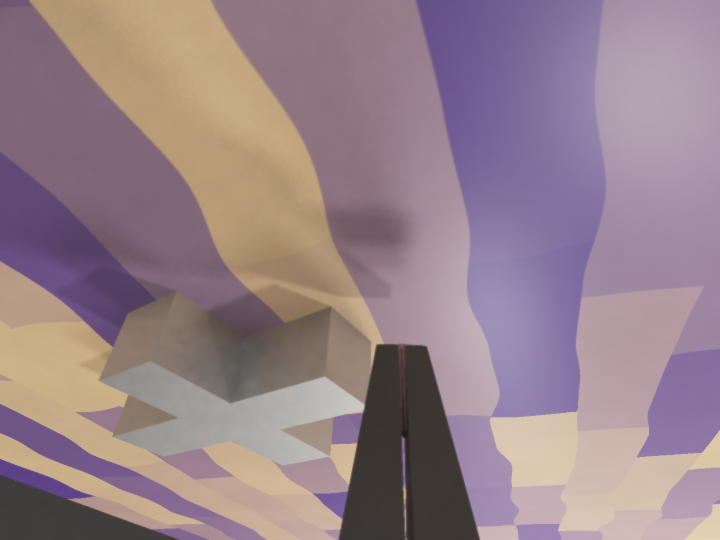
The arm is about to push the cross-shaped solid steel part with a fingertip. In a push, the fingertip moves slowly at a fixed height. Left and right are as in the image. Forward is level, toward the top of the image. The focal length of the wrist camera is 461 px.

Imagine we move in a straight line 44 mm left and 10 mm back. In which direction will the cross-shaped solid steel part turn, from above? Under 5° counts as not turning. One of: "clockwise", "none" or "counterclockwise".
counterclockwise

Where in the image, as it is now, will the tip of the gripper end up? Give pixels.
(255, 360)

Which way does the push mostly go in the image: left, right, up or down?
left

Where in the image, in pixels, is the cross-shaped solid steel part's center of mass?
(237, 390)

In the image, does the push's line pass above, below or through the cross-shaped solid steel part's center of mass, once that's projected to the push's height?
Above it
